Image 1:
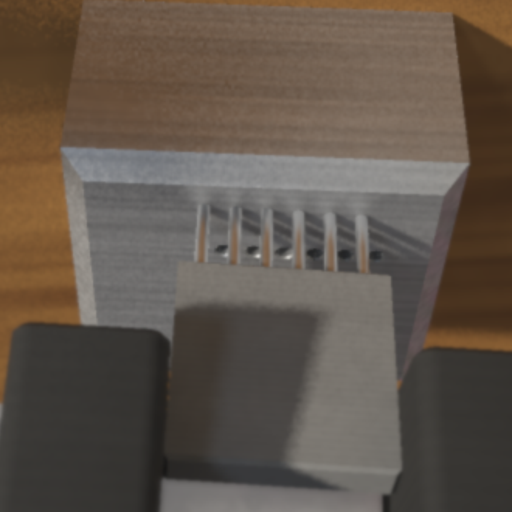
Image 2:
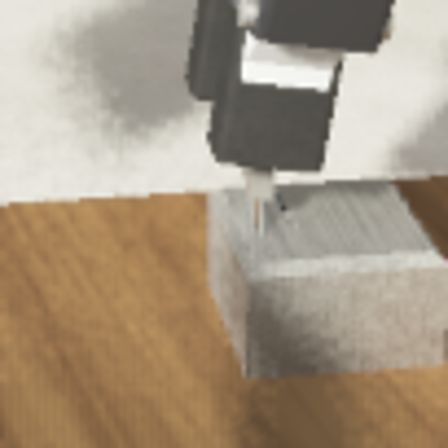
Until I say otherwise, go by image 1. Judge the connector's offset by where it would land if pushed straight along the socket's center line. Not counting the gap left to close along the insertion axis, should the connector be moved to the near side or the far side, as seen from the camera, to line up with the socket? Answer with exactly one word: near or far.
far

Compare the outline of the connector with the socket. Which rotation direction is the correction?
Counterclockwise

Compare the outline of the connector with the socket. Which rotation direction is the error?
Clockwise

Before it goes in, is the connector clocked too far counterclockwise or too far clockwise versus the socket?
clockwise

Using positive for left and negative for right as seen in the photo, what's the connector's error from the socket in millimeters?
+1.4 mm

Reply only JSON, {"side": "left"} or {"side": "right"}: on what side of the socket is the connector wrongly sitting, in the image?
{"side": "left"}
